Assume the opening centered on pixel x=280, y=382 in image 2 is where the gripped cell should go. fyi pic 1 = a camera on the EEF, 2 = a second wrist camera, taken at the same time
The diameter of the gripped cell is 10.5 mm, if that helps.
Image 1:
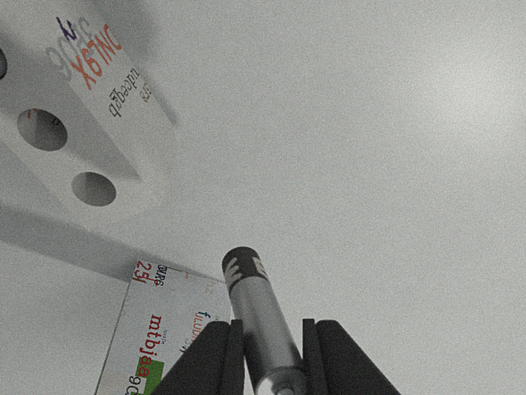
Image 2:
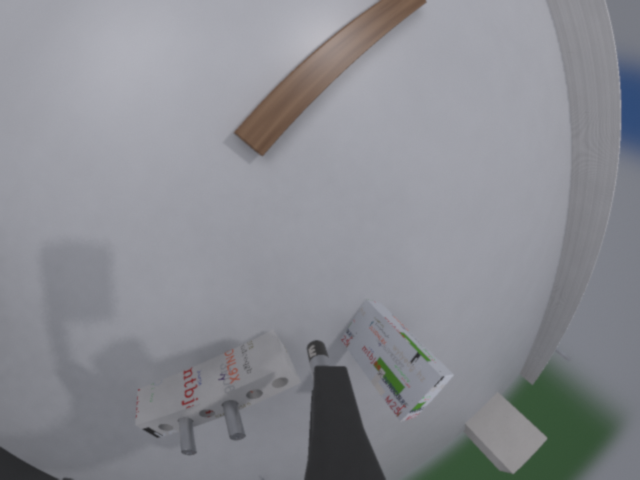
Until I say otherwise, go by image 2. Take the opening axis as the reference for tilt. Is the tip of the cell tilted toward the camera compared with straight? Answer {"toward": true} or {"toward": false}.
{"toward": false}
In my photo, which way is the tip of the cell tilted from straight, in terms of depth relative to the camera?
Away from the camera
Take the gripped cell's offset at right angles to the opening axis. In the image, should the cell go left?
Yes
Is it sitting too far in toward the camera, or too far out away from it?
Too far in toward the camera
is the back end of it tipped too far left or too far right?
left
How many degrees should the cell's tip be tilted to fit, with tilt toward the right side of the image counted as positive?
-10.5°
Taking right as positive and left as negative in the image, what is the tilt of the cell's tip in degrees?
10.5°
